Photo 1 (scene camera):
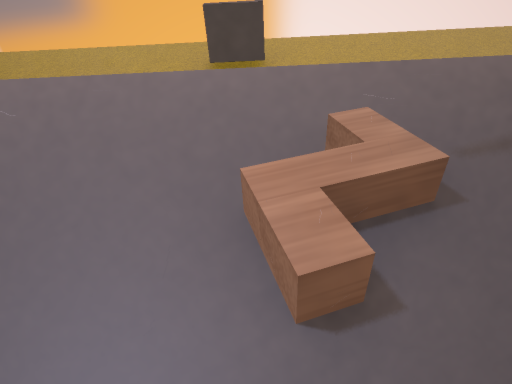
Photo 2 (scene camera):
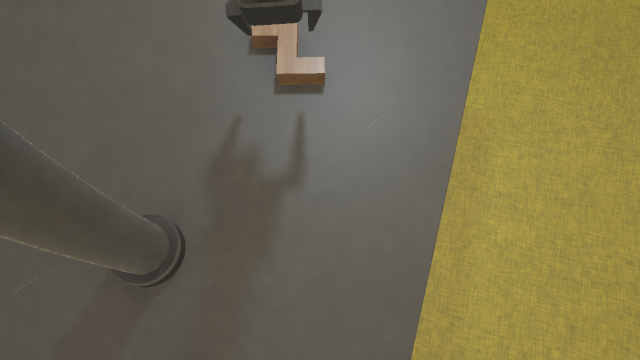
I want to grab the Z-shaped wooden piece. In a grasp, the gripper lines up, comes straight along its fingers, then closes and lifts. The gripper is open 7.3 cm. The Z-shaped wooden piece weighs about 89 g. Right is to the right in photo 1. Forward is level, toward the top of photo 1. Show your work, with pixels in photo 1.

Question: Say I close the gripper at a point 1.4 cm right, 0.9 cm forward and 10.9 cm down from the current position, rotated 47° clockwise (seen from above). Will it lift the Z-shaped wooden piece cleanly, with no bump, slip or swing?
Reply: Open fingertips: (407, 231) and (416, 163)
Their height above the table: -0.8 cm
Way in: a finger hits the table at (432, 152).
Answer: No.
